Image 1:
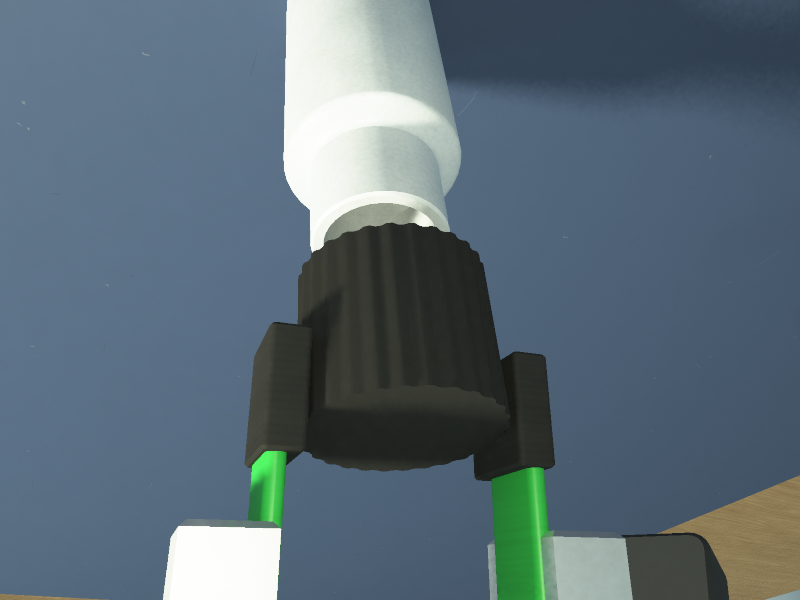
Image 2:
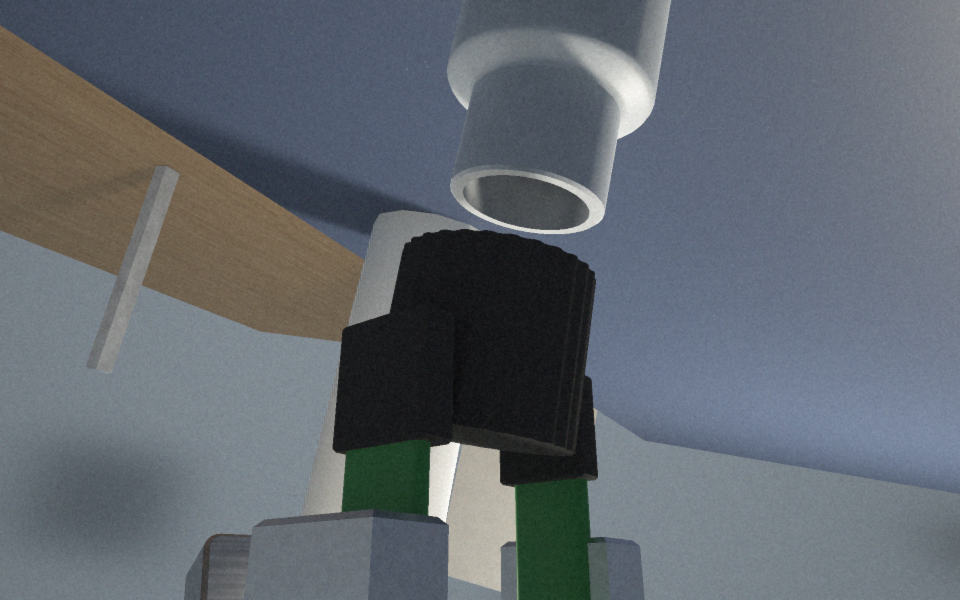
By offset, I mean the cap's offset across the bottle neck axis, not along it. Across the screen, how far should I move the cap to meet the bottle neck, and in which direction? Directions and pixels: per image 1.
1.3 mm to the left
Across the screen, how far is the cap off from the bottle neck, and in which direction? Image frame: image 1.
1.3 mm to the right
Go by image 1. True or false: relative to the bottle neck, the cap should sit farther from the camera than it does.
True
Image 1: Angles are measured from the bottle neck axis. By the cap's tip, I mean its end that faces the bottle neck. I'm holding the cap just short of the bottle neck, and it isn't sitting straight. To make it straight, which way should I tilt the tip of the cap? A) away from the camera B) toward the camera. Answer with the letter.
A
